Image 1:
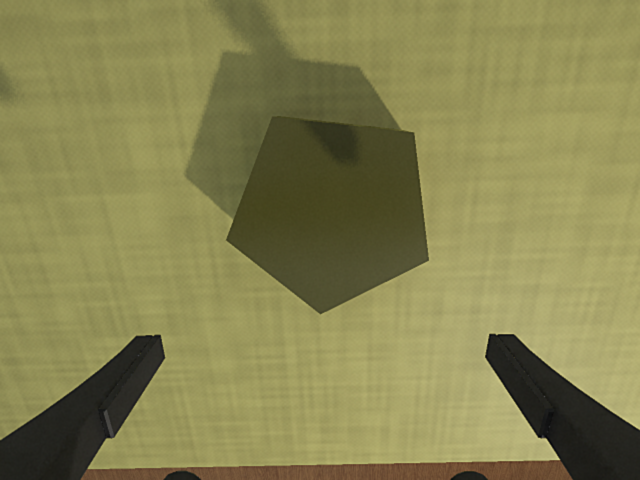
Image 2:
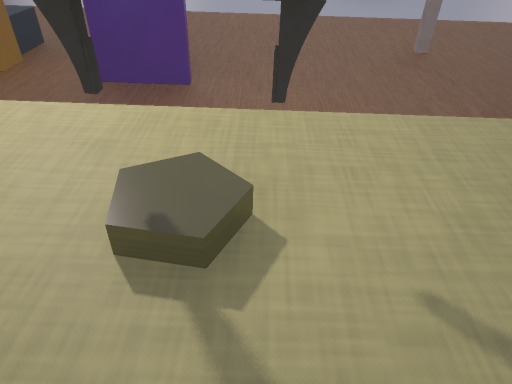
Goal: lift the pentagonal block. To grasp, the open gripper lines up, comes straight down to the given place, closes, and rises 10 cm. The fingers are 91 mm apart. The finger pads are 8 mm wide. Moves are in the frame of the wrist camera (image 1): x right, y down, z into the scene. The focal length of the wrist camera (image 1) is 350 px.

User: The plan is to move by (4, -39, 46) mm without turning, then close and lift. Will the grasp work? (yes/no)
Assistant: yes

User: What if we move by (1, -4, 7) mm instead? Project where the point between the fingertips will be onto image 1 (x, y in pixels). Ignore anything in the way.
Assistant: (326, 326)

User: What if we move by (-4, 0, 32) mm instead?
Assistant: (312, 319)

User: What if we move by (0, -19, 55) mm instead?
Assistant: (322, 264)

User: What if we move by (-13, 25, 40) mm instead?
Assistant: (291, 378)

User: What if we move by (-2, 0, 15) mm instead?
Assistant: (318, 331)
